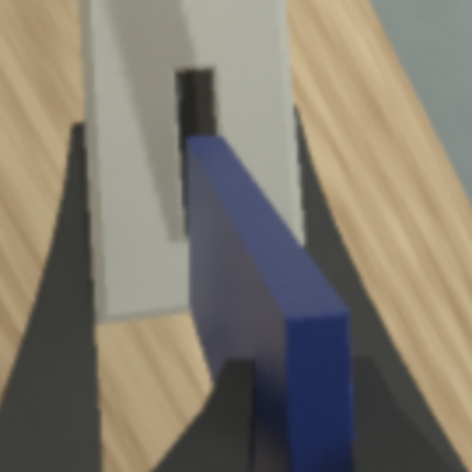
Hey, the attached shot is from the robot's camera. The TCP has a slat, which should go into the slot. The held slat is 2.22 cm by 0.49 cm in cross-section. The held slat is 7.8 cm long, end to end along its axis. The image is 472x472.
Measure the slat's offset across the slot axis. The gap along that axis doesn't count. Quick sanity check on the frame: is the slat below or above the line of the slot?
Below

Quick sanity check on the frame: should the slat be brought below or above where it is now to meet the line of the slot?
Above

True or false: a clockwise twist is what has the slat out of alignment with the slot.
True

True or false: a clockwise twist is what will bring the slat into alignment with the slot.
False

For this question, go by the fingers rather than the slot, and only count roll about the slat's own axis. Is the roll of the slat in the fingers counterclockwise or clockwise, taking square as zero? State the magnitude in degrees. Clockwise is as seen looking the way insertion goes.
0.8° counterclockwise

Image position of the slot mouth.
x=199, y=152

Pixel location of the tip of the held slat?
x=206, y=222

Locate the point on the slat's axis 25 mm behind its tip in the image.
x=229, y=274

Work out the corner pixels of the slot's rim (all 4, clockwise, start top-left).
x=174, y=72, x=213, y=68, x=224, y=233, x=184, y=238

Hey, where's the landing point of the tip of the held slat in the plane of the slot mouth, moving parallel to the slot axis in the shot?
x=197, y=202

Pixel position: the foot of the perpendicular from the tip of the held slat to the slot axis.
x=208, y=168
